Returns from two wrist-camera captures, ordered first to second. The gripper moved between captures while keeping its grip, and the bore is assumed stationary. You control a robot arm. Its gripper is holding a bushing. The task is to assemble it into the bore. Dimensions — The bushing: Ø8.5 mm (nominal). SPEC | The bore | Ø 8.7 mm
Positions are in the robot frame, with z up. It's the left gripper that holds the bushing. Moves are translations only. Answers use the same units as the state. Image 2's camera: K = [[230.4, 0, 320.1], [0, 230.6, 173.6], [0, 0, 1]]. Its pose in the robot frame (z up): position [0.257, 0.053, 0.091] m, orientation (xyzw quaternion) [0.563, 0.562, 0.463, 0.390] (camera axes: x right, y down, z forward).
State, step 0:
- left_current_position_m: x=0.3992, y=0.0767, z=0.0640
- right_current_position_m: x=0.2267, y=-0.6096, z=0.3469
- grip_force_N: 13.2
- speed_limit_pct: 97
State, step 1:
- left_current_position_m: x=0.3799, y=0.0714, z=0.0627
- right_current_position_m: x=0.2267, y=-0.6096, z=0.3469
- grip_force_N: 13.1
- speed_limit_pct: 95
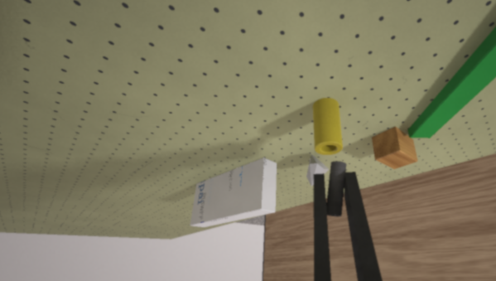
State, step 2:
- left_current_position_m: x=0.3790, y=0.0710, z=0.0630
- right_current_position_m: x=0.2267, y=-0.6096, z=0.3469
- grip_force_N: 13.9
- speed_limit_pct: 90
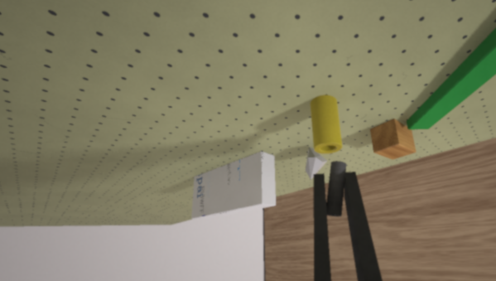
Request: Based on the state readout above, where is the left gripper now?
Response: x=0.3790, y=0.0710, z=0.0630
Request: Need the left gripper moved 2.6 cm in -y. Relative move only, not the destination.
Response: x=0.0000, y=-0.0260, z=0.0000
